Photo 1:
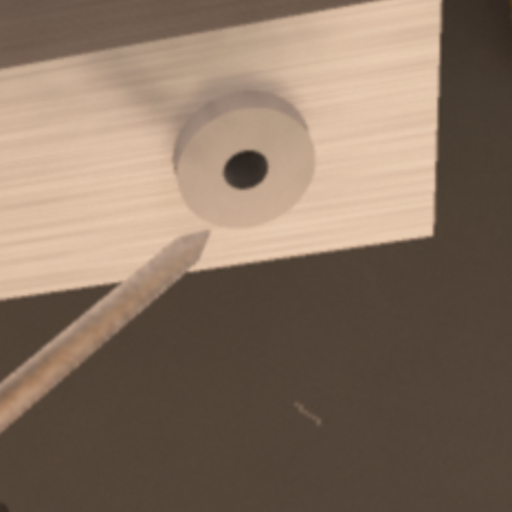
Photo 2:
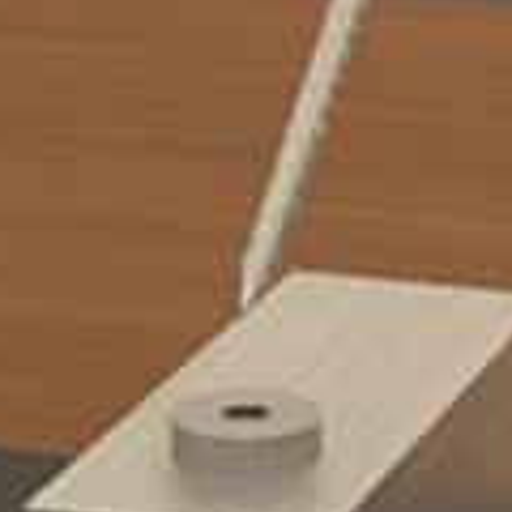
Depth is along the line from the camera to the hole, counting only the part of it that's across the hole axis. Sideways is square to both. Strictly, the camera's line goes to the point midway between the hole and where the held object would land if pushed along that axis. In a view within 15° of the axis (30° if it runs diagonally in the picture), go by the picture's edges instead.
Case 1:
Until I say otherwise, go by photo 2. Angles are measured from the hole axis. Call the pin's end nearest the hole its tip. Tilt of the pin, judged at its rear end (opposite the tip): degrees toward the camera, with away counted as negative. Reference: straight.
-29°
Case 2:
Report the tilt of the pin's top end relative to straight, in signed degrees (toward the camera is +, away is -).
-29°
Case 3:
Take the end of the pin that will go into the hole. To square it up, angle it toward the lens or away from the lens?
Away from the lens
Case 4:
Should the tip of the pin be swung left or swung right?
It should be swung right.
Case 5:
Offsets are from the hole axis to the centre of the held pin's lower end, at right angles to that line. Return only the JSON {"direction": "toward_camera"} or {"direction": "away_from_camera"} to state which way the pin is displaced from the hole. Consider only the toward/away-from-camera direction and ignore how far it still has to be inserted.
{"direction": "away_from_camera"}
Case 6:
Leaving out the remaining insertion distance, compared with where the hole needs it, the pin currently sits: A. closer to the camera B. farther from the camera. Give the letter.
B
